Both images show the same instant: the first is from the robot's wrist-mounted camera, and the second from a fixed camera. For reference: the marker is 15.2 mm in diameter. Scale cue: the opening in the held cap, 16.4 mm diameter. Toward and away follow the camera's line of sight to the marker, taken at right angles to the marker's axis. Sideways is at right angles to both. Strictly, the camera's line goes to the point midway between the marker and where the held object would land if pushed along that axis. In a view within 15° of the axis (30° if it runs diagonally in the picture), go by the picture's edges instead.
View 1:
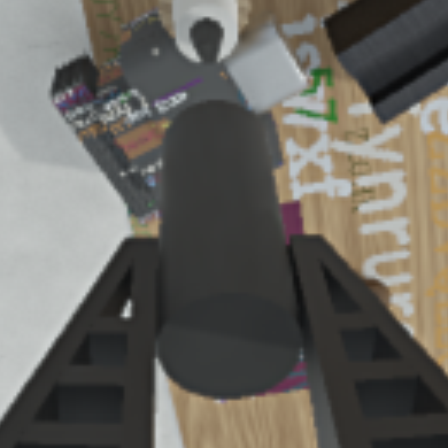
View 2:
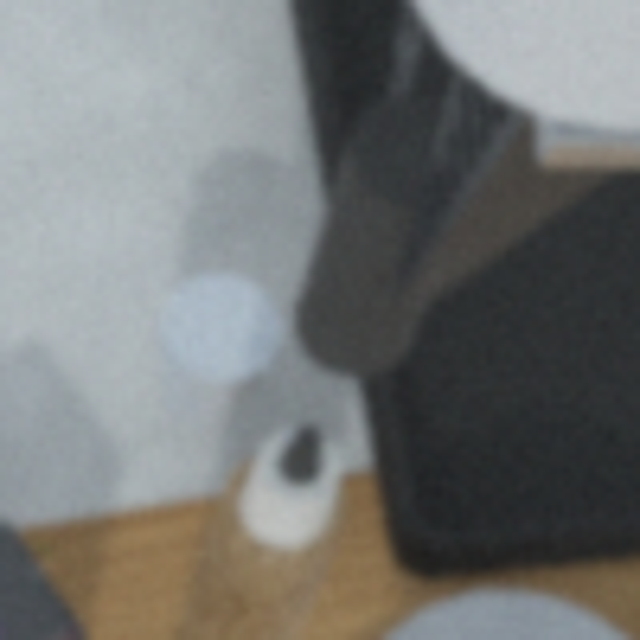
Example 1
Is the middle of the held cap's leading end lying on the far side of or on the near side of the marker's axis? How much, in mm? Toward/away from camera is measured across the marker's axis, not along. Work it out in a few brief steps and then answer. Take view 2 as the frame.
View 2: leading end at (352, 324), marker at (309, 438)
View 1: leading end at (215, 146), marker at (208, 53)
Let g be the gap along the axis, d the offset away from view 2's camera, and s the offset to the right in view 2
s ≈ 0.2 mm
In view 2 it looks 18.2 mm out along the axis: 0.45 g + 0.89 d = 18.2
In view 1 it looks 15.9 mm out along the axis: 0.41 g - 0.41 d - 0.81 s = 15.9
Solving: g = 39.6 mm, d = 0.4 mm
Answer: Far side, 0.4 mm
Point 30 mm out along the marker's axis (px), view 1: (214, 122)
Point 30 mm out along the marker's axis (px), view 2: (340, 353)
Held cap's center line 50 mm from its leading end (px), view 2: (412, 157)
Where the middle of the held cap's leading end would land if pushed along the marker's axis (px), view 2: (311, 436)
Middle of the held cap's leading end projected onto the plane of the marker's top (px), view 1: (207, 52)

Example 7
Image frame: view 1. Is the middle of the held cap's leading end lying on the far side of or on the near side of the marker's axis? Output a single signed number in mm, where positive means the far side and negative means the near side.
-0.3
